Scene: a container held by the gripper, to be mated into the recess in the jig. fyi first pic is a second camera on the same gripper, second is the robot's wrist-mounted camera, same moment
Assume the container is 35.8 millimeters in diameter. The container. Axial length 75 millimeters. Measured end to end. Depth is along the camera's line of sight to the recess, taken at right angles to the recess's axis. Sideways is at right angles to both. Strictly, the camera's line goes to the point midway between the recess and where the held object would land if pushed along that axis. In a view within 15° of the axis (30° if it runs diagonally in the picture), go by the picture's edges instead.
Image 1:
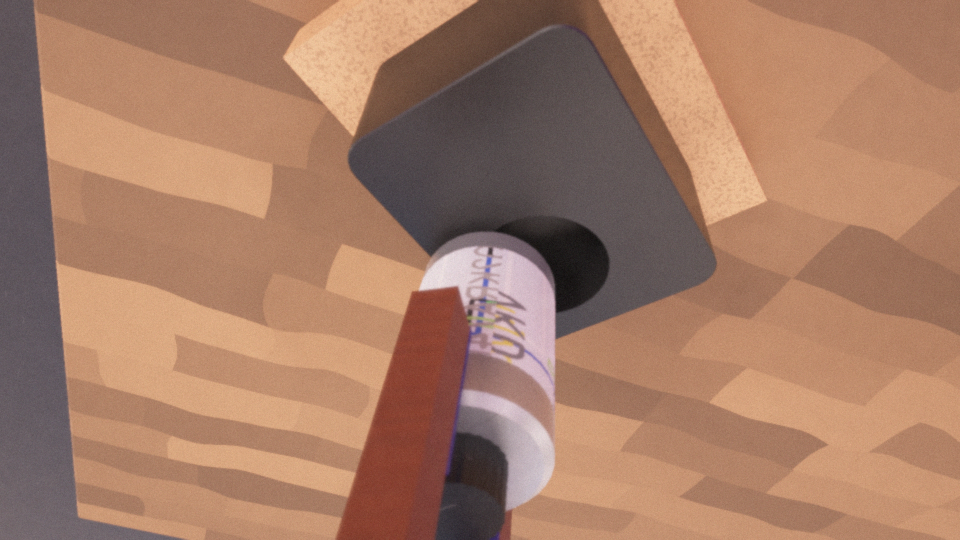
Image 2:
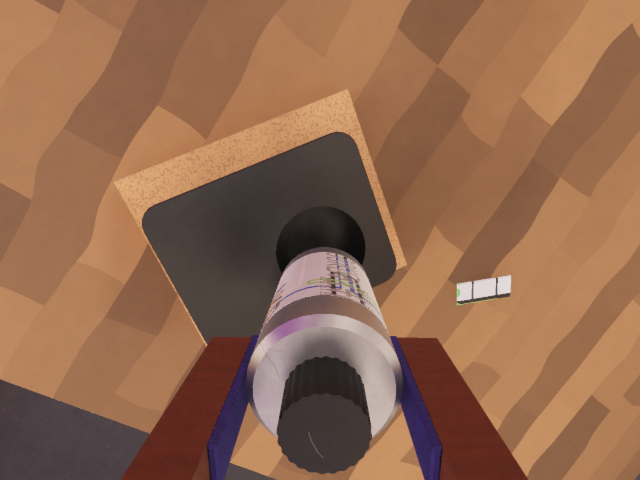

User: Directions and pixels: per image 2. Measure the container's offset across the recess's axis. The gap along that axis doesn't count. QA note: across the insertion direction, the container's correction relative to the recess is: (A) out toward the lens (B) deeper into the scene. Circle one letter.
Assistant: A
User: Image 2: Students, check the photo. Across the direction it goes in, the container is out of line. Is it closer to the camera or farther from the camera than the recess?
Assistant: Farther
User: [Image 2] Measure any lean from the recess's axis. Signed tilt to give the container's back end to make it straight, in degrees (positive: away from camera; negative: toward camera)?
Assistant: +5.3°
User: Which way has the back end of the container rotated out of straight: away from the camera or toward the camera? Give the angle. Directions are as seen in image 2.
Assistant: Toward the camera, 5.3°
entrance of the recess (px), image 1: [541, 268]
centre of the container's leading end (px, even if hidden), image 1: [489, 284]
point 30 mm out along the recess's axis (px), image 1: [542, 352]
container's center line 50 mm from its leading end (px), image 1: [470, 416]
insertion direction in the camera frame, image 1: [0.05, -0.69, 0.72]
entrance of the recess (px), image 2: [321, 251]
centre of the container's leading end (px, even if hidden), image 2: [324, 288]
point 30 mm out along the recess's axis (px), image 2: [338, 275]
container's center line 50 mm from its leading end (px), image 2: [324, 358]
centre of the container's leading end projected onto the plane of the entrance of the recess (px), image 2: [322, 285]
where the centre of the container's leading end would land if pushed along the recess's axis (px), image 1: [489, 275]
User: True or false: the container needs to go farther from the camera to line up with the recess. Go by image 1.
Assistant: False
